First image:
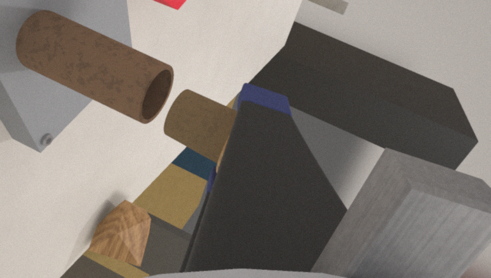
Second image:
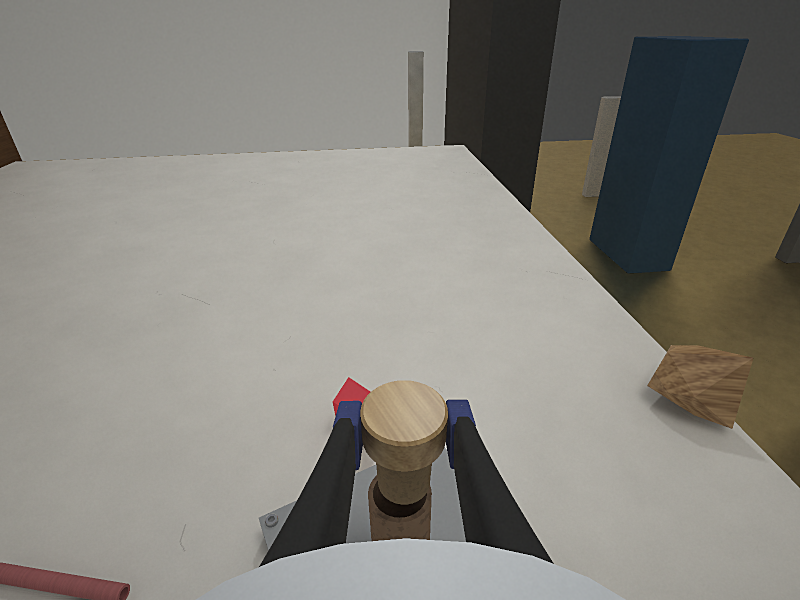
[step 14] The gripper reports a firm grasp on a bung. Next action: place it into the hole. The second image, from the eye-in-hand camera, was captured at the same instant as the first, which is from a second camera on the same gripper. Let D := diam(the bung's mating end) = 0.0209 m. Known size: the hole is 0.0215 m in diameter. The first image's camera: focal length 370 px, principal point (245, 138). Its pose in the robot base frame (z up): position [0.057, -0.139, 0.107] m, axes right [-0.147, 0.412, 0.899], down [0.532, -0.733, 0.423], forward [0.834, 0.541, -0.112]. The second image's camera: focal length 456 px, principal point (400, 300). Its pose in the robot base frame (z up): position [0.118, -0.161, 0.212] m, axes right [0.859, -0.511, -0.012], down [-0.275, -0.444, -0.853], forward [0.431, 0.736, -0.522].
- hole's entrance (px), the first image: (157, 94)
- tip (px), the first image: (177, 112)
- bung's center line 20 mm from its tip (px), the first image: (223, 135)
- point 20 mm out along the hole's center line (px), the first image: (202, 115)
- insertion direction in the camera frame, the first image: [-0.90, -0.42, 0.11]
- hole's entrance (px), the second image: (399, 492)
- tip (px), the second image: (403, 480)
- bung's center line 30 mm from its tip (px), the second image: (404, 426)
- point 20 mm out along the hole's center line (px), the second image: (399, 458)
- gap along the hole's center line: 11.2 mm
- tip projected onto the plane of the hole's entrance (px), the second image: (404, 498)
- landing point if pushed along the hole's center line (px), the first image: (152, 100)

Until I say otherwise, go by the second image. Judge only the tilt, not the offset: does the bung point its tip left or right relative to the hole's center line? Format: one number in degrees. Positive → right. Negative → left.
0

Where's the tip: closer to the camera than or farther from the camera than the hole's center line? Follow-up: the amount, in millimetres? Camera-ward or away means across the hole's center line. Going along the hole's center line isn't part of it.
closer, 2.9 mm

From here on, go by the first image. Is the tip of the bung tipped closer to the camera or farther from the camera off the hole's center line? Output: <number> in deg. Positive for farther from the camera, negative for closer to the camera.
+1
